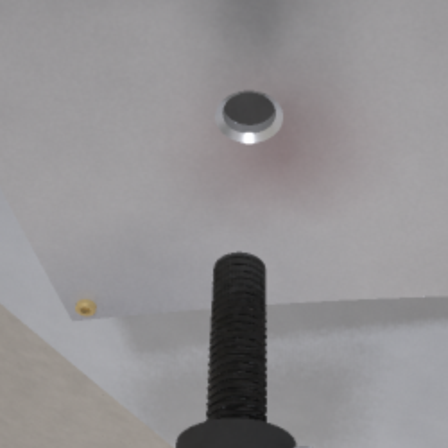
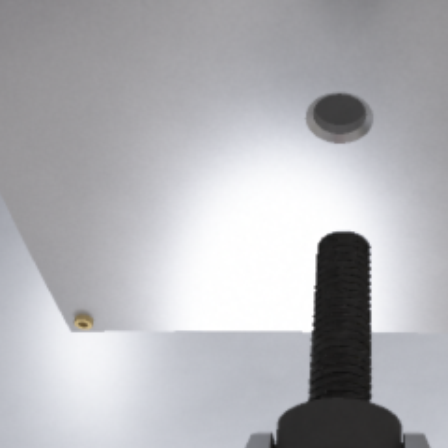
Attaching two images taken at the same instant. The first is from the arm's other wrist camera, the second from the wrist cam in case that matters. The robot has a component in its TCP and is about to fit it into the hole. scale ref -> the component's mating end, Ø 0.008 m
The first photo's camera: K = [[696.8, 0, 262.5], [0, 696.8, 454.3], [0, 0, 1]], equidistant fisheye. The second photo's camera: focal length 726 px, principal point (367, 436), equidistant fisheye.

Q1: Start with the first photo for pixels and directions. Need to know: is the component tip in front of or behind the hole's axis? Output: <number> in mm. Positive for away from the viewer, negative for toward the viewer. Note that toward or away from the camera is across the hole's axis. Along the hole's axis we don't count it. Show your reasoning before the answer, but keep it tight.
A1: The first photo: tip at (239, 268), hole at (249, 117)
The second photo: tip at (343, 247), hole at (339, 118)
Let g be the gap along the axis, d the offset away from the first photo's camera, and s the offset to the right in the first photo
s ≈ -0.9 mm
In the first photo it looks 22.3 mm out along the axis: 0.6 g + 0.8 d = 22.3
In the second photo it looks 18.4 mm out along the axis: 0.62 g - 0.78 d - 0.09 s = 18.4
Solving: g = 33.2 mm, d = 2.9 mm
Answer: 2.9
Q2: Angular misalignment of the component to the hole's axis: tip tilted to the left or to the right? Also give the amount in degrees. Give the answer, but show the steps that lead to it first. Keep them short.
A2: Tip at (239, 268)
20 mm back along its center line: (237, 383)
If it were straight, that would be at (237, 383)
The difference has a component of 0.1 px to the right
At about 7.58 px/mm, that's 0.1 / 7.58 = 0.0 mm
Its back end leans asin(0.0 / 20) = 0° that way
Answer: 0°
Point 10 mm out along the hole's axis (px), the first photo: (248, 152)
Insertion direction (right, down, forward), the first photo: [0.00, -0.90, 0.43]
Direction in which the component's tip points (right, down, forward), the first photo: [0.00, -0.90, 0.43]
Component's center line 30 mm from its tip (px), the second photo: (339, 434)
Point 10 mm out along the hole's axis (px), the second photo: (338, 155)
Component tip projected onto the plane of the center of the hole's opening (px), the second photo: (347, 105)
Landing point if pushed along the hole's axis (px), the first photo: (243, 131)
